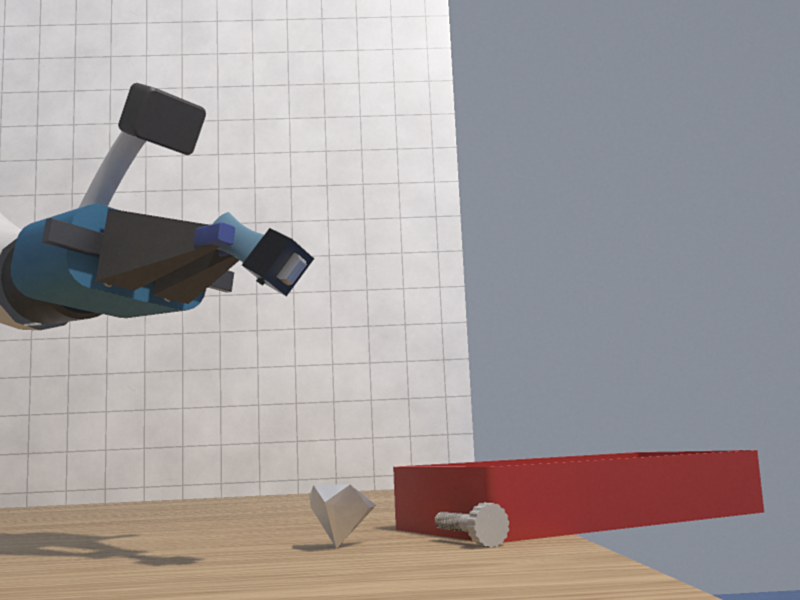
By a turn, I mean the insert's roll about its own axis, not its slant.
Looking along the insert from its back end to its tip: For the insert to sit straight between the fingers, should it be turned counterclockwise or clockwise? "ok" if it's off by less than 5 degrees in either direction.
Clockwise
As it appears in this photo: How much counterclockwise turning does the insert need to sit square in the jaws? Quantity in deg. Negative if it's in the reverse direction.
18
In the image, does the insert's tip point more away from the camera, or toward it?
Toward
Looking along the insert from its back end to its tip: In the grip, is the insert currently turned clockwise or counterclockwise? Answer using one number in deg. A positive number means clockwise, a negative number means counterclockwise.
-18
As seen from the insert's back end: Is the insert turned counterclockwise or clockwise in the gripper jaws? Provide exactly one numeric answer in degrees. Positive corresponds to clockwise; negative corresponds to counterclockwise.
-18
